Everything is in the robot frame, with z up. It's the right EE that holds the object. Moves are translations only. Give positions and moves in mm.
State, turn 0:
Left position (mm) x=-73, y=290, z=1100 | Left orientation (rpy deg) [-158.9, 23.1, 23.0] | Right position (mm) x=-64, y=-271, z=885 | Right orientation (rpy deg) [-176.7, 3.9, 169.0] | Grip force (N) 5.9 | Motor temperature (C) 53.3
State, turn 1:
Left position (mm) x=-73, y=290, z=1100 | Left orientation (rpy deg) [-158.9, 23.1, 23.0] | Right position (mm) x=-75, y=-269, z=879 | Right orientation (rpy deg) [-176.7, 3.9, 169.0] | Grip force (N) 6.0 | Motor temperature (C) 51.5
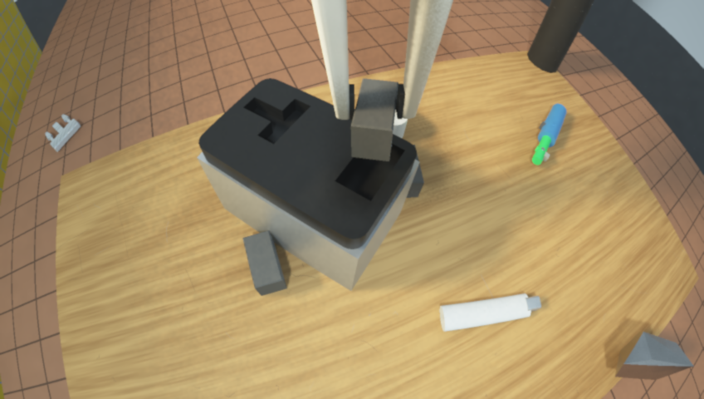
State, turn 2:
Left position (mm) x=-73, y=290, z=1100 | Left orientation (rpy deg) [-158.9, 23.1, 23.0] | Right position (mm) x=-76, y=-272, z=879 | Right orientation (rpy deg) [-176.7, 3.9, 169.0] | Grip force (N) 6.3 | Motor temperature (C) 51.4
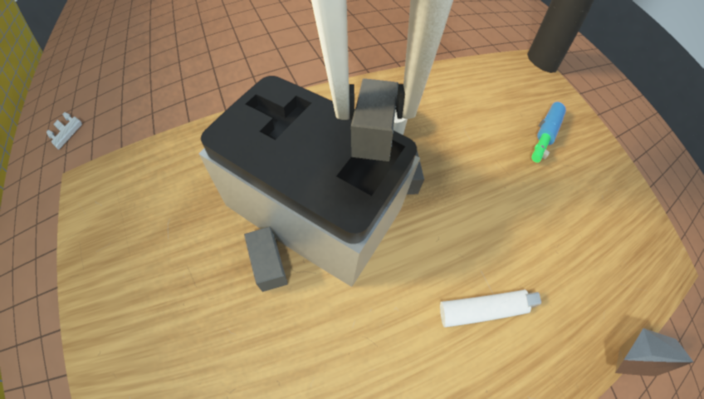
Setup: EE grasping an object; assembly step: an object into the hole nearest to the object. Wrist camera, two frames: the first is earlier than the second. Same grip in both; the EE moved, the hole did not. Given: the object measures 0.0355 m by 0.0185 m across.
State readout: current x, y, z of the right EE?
x=-76, y=-272, z=879
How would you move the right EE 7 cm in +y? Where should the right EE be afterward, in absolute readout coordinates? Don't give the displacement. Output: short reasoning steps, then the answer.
Now at x=-76, y=-272, z=879
Move by x=0, y=70, z=0
x: -76 + 0 = -76
y: -272 + 70 = -202
z: 879 + 0 = 879
Final answer: x=-76, y=-202, z=879
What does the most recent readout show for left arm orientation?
[-158.9, 23.1, 23.0]
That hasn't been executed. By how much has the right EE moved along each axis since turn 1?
x=-1, y=-3, z=0
